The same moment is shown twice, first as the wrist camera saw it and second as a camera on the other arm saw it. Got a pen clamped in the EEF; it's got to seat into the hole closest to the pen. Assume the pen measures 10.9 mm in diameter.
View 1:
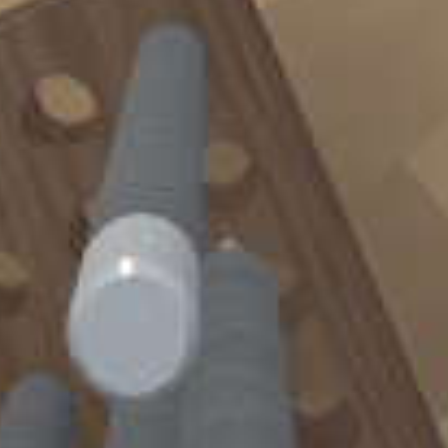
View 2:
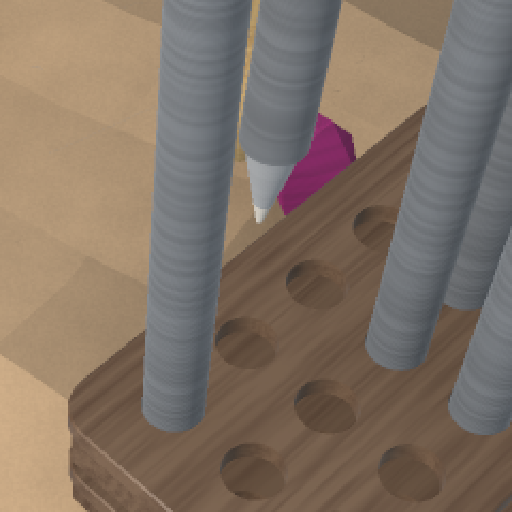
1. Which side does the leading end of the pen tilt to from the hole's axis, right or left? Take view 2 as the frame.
Left

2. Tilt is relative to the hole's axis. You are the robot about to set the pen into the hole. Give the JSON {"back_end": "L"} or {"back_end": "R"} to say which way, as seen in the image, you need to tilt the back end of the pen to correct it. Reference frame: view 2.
{"back_end": "L"}

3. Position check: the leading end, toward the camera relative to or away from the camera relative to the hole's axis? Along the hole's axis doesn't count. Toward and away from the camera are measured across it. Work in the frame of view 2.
Away

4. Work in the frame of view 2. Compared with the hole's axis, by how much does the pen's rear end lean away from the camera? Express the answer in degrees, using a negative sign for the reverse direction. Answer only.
+1

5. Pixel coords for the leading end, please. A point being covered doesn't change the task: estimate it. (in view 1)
x=229, y=244

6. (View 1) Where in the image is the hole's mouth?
x=219, y=181

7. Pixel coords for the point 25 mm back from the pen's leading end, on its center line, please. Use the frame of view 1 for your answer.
x=231, y=320

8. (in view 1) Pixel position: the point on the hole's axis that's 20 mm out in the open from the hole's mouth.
x=220, y=220

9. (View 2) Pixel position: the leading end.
x=259, y=220

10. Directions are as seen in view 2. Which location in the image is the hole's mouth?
x=247, y=342

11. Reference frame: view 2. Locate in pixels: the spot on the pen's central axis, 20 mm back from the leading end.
x=276, y=130

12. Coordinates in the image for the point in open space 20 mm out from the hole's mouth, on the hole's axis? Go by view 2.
x=257, y=271

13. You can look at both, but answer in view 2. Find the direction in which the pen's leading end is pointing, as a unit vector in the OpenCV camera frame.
[-0.03, 0.54, 0.84]

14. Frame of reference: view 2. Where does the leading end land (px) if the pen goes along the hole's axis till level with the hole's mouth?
x=242, y=338

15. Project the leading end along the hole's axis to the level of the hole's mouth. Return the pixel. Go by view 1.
x=226, y=178
